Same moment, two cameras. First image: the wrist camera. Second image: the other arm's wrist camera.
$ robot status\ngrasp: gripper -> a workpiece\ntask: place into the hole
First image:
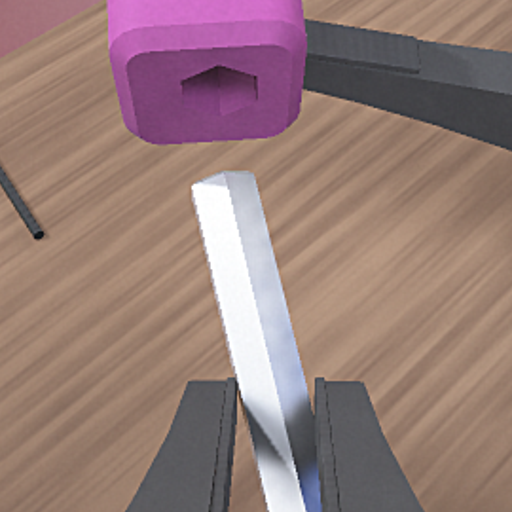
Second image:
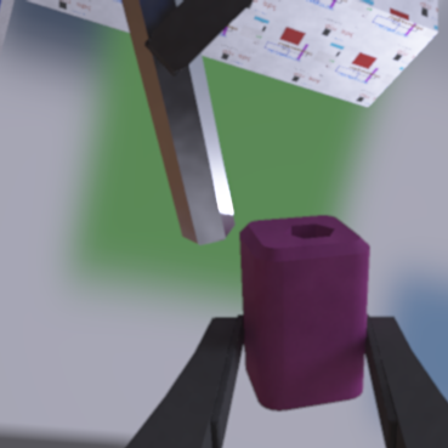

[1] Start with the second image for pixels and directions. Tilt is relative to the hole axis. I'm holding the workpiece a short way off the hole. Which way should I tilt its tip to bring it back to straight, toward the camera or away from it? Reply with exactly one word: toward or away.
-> toward
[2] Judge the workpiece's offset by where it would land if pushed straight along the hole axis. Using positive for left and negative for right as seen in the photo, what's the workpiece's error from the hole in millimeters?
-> +18.5 mm
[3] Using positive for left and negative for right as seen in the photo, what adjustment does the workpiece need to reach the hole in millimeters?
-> -18.5 mm
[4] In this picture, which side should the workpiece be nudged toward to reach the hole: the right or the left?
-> It should be nudged toward the right.
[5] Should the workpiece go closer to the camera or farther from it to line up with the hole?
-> Farther
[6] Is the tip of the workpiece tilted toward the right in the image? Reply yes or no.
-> yes
